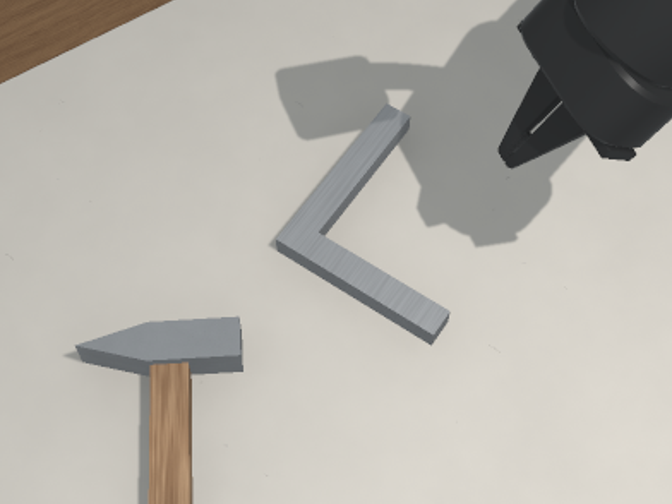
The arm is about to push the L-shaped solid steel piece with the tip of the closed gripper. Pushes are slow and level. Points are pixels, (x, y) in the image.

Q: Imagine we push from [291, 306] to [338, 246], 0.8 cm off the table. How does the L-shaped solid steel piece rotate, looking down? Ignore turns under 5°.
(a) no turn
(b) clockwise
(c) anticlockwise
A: a
